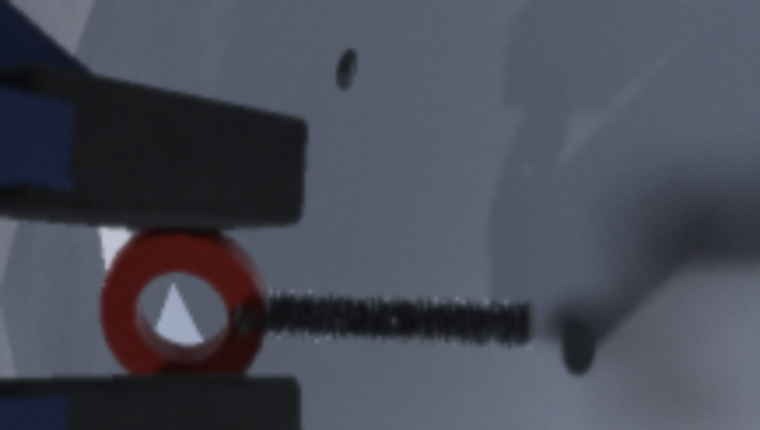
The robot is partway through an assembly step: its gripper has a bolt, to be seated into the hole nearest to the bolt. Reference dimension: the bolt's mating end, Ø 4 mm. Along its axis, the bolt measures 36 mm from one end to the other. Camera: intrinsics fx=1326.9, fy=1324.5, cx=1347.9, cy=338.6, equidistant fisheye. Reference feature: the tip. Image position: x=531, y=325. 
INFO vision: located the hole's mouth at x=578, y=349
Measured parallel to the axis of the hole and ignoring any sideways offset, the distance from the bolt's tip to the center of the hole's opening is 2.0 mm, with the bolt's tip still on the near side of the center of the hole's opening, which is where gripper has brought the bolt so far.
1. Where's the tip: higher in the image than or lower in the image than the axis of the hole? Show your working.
Tip at x=531, y=325, hole at x=578, y=349
Gap along the axis ≈ 2.0 mm
Pushed straight in, it lands at x=549, y=325
Its miss has a component of 22.6 px toward the top of the picture
Scale that way ≈ 12.55 px/mm
Offset = 22.6 / 12.55 = 1.8 mm
Answer: higher

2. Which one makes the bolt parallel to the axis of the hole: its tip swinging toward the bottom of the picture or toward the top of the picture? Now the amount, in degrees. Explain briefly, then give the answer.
Tip at x=531, y=325
30 mm back along its center line: x=175, y=309
If it were straight, that would be at x=206, y=311
The difference has a component of 3.7 px toward the top of the picture
At about 14.5 px/mm, that's 3.7 / 14.5 = 0.3 mm
Its tail end leans asin(0.3 / 30) = 1° that way, so its tip points toward the bottom of the picture
Answer: 1° up

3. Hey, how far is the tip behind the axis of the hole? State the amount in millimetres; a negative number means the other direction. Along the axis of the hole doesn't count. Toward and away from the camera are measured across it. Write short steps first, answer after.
Tip at x=531, y=325, hole at x=578, y=349
Gap along the axis ≈ 2.0 mm
Pushed straight in, it lands at x=549, y=325
Its miss has a component of 28.9 px away from the viewer
Scale that way ≈ 7.72 px/mm
Offset = 28.9 / 7.72 = 3.7 mm
Answer: +3.7

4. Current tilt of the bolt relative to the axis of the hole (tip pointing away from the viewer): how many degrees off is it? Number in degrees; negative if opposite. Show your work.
If it were straight, the bolt would be seen about 51° from end-on
It's seen about 83° from end-on
Its tail end leans 83 - 51 = 32° away from the viewer, so its tip points toward the viewer
Answer: -32

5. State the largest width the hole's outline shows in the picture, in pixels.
55

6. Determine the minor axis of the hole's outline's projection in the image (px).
34

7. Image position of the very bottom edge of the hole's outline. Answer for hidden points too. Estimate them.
x=577, y=376

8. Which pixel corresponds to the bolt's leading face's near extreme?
x=534, y=324

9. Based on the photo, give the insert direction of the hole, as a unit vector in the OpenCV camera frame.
[0.27, 0.02, 0.96]

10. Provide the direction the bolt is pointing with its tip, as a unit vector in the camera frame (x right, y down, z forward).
[0.73, 0.04, 0.68]
